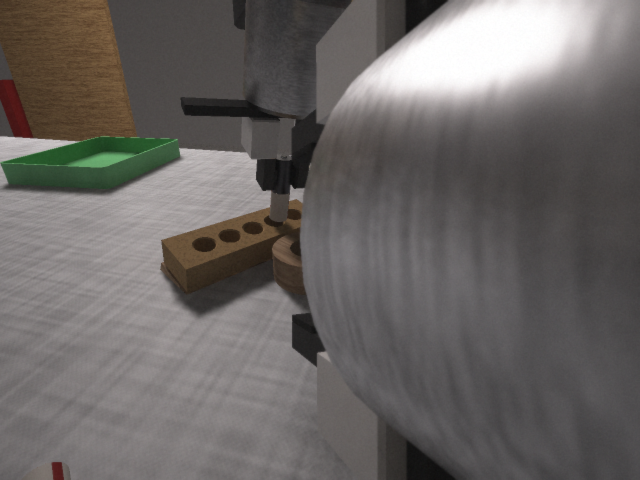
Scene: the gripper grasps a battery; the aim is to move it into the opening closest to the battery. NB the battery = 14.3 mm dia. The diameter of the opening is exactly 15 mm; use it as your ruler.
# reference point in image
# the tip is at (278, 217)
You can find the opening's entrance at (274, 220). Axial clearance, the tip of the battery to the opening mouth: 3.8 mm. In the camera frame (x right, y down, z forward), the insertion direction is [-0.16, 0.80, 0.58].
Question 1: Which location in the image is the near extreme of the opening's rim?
(273, 226)
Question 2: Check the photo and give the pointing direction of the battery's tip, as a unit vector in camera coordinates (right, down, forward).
[-0.14, 0.84, 0.53]
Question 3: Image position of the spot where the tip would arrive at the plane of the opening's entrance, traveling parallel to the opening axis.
(278, 221)
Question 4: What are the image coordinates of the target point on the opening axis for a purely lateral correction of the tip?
(274, 216)
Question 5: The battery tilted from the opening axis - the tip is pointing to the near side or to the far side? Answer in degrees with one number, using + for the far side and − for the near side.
-4
